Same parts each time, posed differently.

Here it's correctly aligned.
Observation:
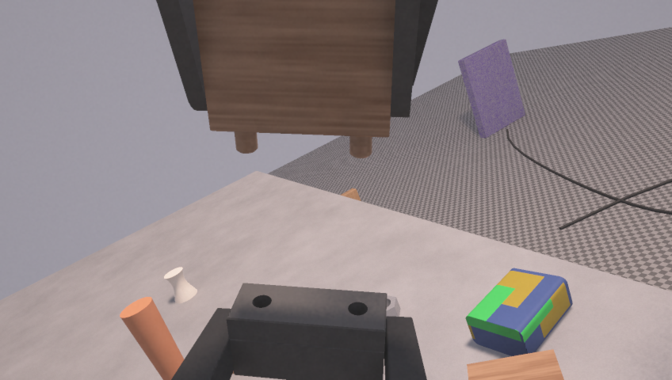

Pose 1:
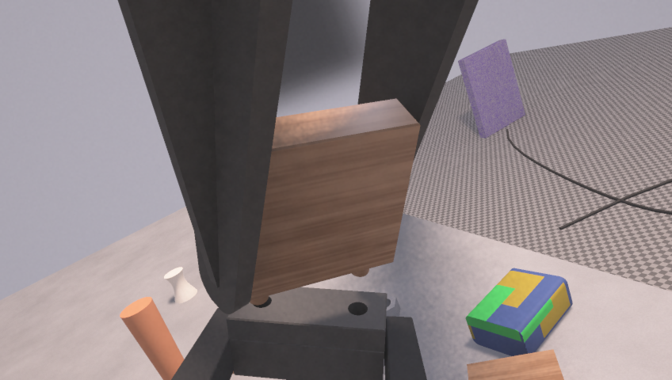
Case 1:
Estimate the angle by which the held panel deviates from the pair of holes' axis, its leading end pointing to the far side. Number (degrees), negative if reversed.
14
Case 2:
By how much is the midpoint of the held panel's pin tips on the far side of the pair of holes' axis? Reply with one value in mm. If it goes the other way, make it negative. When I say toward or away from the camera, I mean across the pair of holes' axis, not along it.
-7.4
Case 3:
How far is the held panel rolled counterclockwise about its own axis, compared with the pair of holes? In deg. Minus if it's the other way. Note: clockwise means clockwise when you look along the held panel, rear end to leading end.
28
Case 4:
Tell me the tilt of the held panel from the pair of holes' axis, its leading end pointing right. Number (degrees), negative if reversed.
-2
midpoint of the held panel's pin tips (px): (310, 283)
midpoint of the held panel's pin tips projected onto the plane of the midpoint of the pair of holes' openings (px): (311, 321)

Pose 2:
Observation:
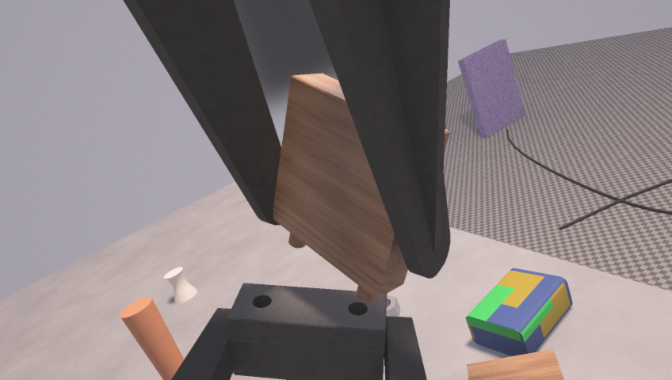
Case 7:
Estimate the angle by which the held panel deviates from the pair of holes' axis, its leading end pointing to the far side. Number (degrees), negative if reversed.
1
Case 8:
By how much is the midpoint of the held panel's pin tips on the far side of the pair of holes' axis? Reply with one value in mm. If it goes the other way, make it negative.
1.5
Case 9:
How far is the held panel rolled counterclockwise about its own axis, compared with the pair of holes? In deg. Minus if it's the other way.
-39
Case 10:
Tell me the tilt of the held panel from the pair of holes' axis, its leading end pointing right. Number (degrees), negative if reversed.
-10
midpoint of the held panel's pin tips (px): (329, 269)
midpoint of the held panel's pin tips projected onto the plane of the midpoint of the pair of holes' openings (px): (329, 300)

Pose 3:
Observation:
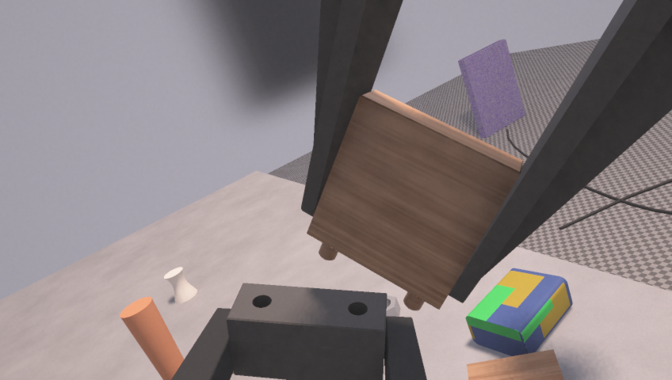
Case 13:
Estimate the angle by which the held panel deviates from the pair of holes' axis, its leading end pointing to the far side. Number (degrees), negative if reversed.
1
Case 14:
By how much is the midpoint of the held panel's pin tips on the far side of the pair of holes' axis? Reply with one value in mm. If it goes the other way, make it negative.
3.4
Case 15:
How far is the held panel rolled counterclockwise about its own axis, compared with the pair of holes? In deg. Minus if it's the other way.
-18
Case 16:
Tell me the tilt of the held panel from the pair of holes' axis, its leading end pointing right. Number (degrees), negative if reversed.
-20
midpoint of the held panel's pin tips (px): (368, 279)
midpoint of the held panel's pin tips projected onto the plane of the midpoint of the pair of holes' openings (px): (367, 297)
